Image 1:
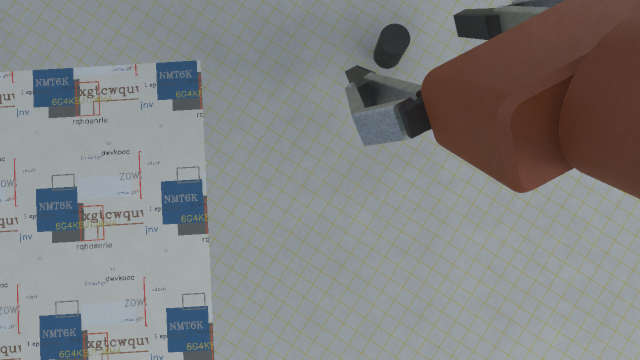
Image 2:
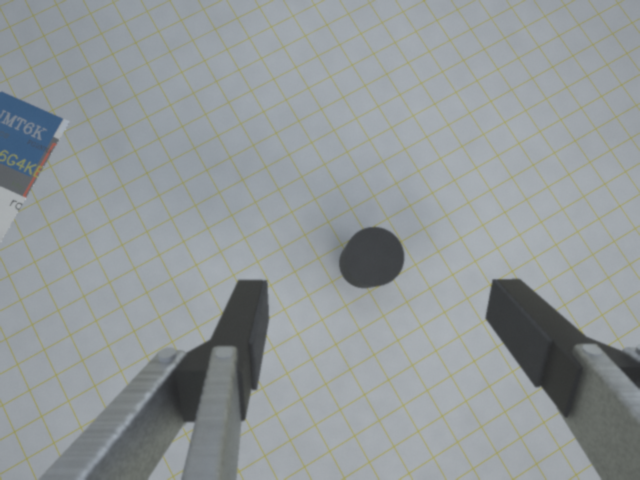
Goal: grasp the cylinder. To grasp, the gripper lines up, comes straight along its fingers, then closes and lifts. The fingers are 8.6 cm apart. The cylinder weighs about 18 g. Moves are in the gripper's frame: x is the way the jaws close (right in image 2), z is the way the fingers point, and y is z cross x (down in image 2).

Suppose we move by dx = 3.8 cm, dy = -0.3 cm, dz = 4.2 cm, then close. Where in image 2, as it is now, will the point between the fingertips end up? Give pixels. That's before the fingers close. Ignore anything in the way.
[444, 250]

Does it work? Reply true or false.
false

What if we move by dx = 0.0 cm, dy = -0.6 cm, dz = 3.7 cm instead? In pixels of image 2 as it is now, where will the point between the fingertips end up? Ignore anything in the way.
[367, 248]

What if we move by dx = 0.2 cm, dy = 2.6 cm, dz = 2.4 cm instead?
[371, 322]

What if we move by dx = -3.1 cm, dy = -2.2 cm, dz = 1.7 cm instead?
[300, 230]

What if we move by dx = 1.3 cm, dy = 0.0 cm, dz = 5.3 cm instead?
[388, 246]

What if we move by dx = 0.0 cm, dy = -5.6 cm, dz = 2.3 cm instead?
[378, 143]

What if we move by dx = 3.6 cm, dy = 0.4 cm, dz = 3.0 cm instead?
[445, 274]
